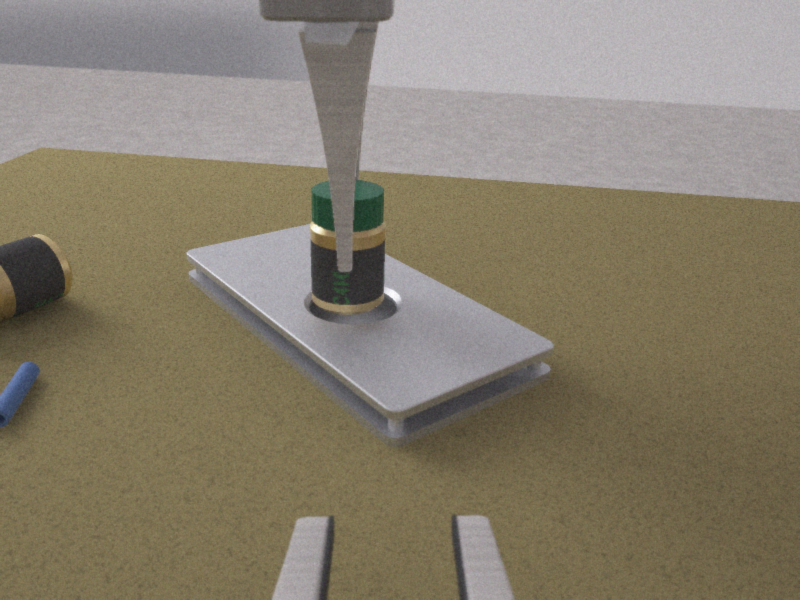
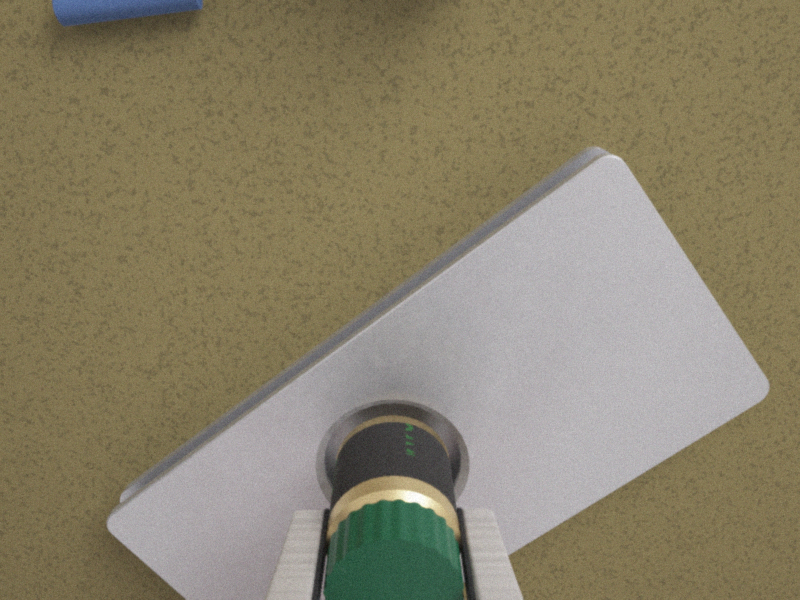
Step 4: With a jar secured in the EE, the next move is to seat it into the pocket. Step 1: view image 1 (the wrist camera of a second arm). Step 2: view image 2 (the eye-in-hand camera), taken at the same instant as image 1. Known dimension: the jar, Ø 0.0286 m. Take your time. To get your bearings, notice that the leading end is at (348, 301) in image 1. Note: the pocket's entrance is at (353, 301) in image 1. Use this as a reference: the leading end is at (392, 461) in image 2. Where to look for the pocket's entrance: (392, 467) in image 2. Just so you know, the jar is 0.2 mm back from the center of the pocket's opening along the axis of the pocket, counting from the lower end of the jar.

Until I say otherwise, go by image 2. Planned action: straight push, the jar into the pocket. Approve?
Yes. It's lined up and straight, so guide it straight in.
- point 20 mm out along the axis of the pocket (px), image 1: (353, 255)
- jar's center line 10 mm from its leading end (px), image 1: (347, 278)
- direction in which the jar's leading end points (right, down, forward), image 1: [-0.03, 0.90, 0.43]
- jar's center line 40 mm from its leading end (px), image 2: (393, 573)
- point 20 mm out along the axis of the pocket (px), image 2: (392, 517)
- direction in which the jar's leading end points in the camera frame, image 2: [-0.02, -0.35, 0.94]
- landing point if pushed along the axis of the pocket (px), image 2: (392, 460)
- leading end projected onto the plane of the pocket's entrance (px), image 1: (348, 301)
